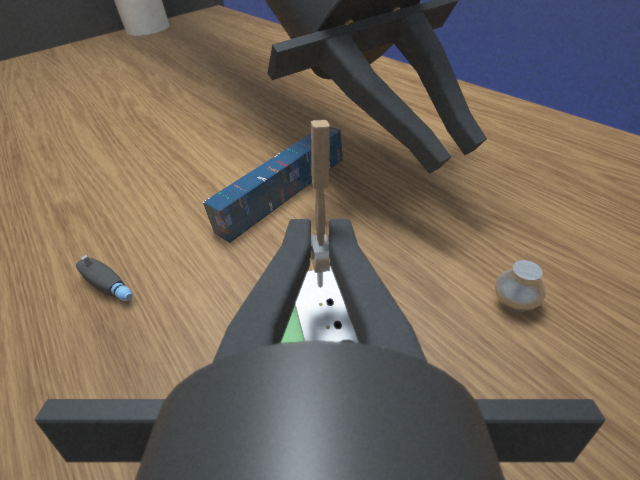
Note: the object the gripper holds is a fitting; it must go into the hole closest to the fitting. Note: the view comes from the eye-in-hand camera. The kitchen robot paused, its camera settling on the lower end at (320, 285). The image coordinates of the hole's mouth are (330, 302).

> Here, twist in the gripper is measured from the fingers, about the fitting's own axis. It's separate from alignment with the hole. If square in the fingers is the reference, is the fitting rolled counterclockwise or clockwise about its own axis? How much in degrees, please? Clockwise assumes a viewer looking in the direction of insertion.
Hard to tell from this view: somewhere between 21 deg clockwise and 14 deg counterclockwise. A closer look or another angle would help.
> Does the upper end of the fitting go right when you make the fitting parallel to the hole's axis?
no
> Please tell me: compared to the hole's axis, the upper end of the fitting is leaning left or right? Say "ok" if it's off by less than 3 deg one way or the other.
right
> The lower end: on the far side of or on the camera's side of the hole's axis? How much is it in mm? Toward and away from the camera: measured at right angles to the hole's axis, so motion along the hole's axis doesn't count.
2 mm to the camera's side
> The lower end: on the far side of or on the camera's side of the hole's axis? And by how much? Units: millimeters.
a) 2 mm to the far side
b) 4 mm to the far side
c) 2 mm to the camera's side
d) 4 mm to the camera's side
c
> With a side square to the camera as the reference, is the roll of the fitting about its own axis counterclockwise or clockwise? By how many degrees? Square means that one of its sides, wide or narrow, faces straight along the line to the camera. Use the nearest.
Can't tell exactly from this view: probably between 12 deg clockwise and 23 deg counterclockwise. A closer look or another angle would help.
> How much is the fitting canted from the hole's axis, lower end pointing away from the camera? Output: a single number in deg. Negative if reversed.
-7
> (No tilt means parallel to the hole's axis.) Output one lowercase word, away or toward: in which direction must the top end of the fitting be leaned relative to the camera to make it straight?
toward
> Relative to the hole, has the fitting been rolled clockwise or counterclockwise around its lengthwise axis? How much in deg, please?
Can't tell exactly from this view: somewhere between 33 deg clockwise and 2 deg counterclockwise. A closer look or another angle would help.
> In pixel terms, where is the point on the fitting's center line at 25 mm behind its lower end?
(320, 240)
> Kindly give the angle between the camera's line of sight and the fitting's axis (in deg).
48
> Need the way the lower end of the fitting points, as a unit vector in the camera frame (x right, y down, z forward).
[0.00, 0.81, 0.58]
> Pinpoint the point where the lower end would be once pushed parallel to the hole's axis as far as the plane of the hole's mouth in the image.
(322, 305)
